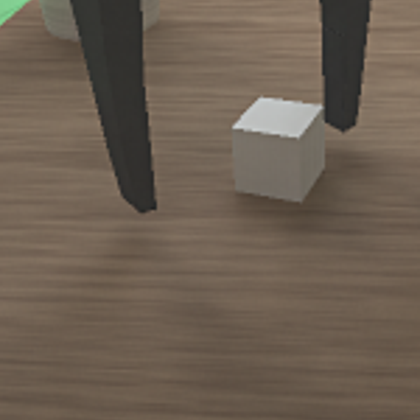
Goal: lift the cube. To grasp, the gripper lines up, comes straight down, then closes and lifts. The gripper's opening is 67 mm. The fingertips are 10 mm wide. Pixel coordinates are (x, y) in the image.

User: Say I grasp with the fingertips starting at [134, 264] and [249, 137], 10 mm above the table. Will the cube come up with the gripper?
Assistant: No.
